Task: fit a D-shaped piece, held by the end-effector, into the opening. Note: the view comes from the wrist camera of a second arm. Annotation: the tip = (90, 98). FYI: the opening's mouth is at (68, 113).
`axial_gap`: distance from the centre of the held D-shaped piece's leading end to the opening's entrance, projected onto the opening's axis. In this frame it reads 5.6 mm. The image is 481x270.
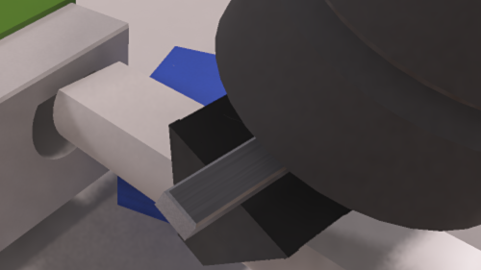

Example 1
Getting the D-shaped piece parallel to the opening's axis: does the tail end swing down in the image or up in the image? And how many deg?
Up, 5°

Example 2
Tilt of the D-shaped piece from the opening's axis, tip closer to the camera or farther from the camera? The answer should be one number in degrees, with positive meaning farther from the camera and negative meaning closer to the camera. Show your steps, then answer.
Tip at (90, 98)
50 mm back along its center line: (208, 169)
If it were straight, that would be at (222, 161)
The difference has a component of 7.2 px closer to the camera
At about 1.42 px/mm, that's 7.2 / 1.42 = 5.1 mm
Its tail end leans asin(5.1 / 50) = 6° that way, so its tip points farther from the camera
Final answer: 6
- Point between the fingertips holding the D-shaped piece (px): (240, 216)
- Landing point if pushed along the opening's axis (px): (78, 92)
